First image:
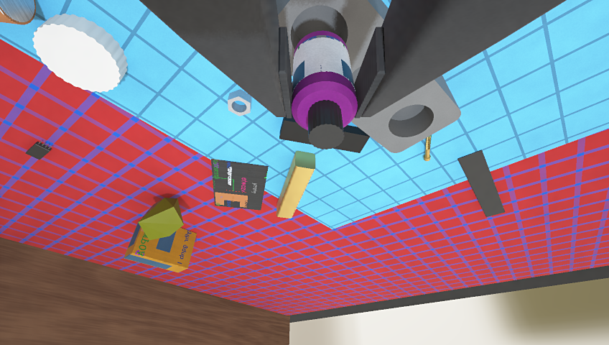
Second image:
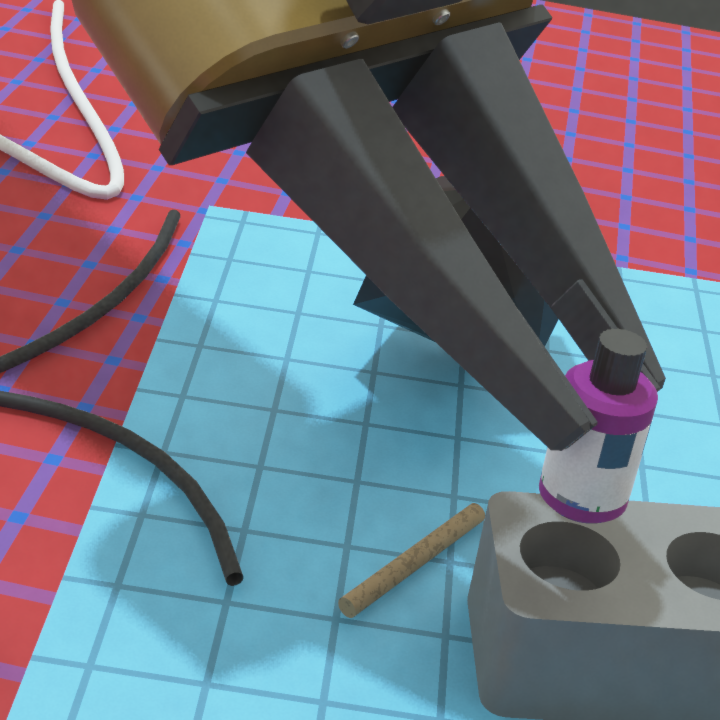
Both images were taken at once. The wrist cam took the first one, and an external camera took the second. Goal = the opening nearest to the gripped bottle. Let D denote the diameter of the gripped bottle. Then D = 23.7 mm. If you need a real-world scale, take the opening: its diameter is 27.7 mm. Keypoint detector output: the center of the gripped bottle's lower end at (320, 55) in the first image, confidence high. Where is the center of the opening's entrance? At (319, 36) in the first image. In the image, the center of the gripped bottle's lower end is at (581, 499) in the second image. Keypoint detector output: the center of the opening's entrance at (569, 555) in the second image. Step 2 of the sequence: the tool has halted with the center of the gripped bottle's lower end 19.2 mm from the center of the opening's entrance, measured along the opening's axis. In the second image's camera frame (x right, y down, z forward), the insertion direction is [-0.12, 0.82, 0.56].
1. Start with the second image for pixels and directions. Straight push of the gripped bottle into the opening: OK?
Yes. It's lined up and straight, so guide it straight in.
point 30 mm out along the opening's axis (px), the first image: (321, 71)
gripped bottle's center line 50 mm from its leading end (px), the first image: (326, 137)
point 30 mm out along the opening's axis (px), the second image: (592, 469)
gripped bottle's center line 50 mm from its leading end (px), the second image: (623, 342)
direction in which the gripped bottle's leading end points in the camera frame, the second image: [-0.12, 0.82, 0.56]
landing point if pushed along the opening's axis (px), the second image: (567, 553)
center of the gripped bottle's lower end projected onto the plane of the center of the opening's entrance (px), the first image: (319, 34)
